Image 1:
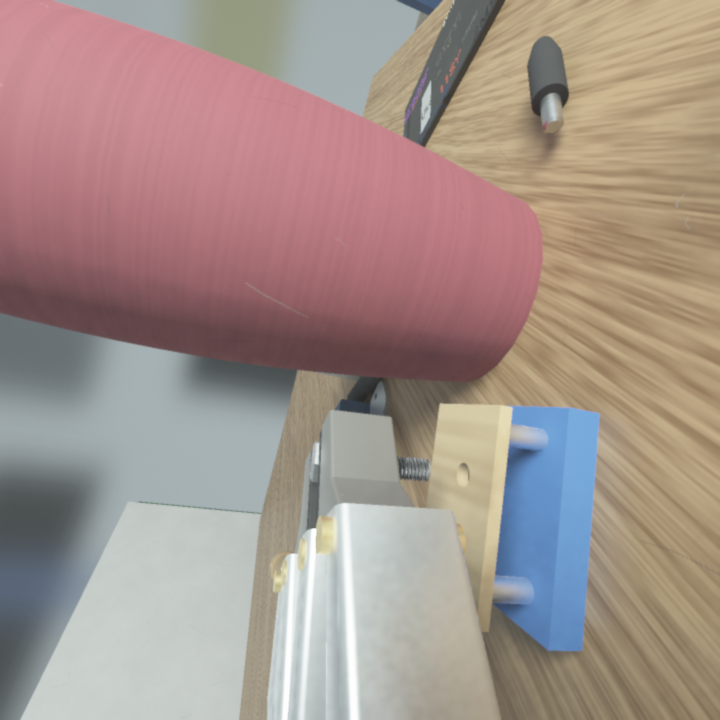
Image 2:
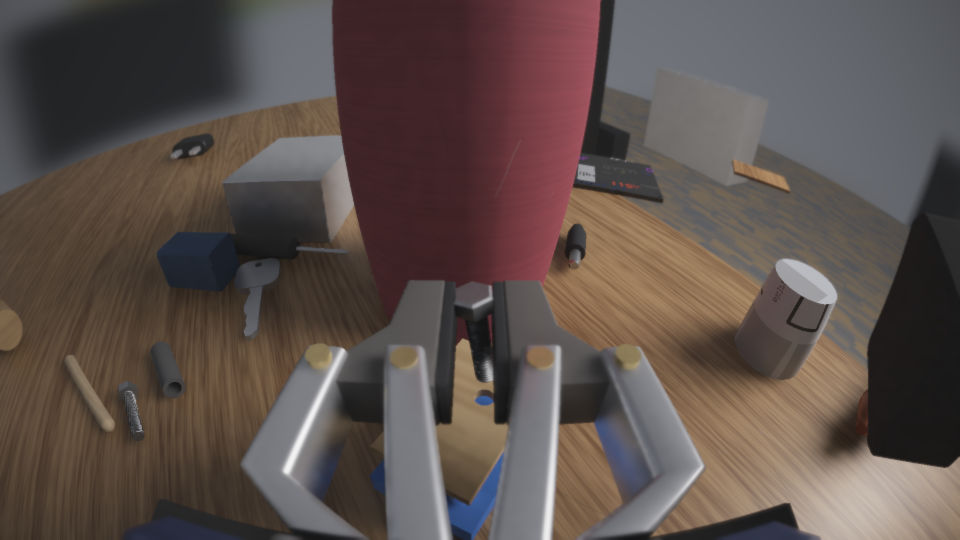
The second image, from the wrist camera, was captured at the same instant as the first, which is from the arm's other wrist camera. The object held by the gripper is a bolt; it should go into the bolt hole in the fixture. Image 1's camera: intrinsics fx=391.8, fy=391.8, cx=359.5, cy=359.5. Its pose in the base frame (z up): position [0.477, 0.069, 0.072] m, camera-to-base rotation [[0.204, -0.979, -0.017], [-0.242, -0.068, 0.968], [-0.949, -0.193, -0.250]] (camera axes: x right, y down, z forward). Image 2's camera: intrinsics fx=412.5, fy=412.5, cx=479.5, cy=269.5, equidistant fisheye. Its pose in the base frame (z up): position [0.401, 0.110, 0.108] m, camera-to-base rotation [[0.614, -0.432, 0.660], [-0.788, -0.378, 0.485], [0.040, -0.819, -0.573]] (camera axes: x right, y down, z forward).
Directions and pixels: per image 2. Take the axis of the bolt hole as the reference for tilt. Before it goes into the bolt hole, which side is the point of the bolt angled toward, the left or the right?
It's angled toward the right.
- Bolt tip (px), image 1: (427, 470)
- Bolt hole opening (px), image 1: (463, 474)
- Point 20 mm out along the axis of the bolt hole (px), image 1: (379, 463)
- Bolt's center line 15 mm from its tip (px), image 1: (359, 464)
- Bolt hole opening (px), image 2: (484, 397)
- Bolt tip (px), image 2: (485, 375)
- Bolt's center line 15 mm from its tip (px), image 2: (478, 330)
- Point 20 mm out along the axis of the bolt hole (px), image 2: (488, 342)
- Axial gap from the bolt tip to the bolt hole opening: 8.7 mm
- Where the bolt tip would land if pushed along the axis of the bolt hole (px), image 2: (483, 397)
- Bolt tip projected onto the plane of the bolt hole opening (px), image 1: (462, 474)
